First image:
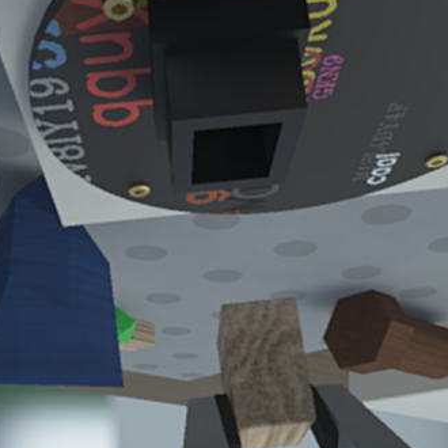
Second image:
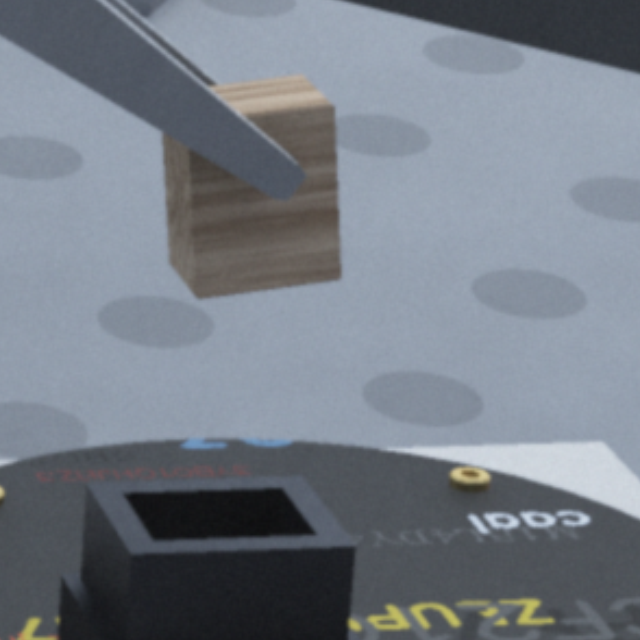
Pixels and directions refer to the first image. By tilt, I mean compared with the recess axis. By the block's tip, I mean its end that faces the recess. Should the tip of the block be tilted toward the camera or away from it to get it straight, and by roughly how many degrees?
Toward the camera, 6.5°

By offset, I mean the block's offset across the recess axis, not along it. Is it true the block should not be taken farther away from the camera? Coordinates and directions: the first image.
Yes
